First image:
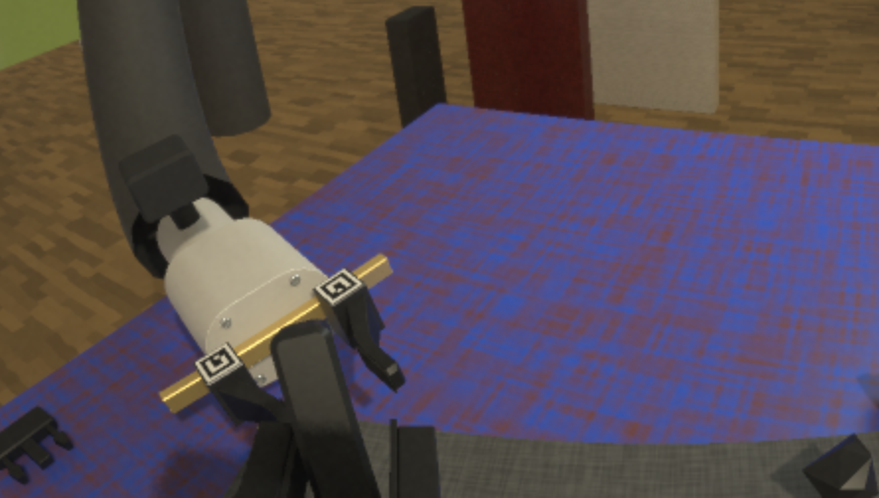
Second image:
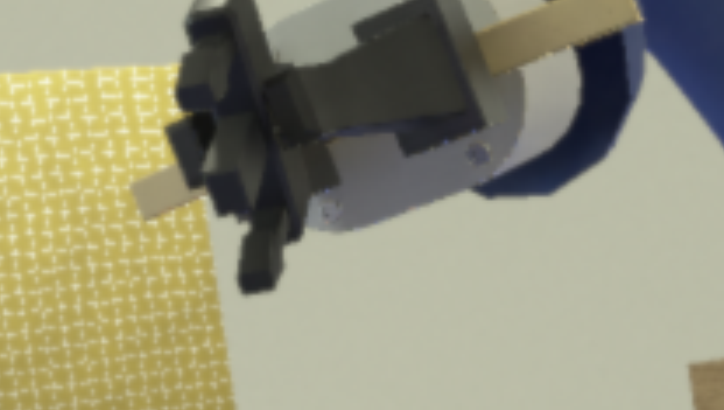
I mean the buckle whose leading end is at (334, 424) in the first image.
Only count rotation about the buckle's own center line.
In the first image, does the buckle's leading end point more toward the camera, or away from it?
Away
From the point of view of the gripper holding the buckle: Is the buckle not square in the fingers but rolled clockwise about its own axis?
No
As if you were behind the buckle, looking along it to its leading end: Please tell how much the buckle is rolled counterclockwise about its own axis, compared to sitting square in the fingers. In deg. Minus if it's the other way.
15
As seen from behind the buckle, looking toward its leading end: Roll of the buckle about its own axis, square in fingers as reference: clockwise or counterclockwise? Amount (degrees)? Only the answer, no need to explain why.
15 degrees counterclockwise
